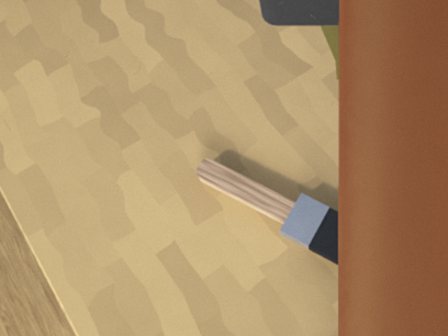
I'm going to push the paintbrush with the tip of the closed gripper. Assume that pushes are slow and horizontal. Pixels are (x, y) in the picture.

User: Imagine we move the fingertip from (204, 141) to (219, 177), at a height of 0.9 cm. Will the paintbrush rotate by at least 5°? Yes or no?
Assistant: Yes

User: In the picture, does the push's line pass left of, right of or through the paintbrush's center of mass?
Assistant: Left of it

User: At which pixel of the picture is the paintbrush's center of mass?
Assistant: (293, 215)

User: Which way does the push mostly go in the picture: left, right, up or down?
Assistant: down
